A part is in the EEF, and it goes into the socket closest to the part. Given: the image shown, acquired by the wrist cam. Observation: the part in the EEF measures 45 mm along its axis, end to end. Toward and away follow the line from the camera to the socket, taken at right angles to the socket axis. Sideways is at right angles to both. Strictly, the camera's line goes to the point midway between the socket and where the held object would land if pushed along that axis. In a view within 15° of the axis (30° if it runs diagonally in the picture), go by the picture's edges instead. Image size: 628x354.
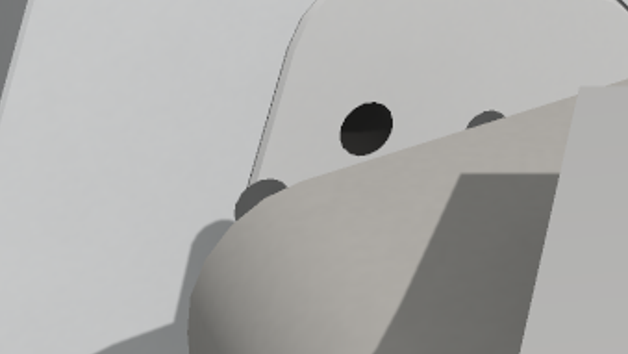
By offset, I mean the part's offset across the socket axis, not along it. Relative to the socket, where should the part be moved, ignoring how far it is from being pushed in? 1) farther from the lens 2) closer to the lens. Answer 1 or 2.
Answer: 1
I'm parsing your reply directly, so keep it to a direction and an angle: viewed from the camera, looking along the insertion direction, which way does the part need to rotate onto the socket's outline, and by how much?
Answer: clockwise 20°
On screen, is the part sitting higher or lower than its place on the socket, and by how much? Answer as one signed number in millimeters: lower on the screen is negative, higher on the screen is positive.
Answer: -6.6 mm
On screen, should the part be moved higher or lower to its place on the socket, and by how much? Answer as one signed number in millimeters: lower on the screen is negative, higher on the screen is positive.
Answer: +6.6 mm
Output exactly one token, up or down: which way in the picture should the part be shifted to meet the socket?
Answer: up
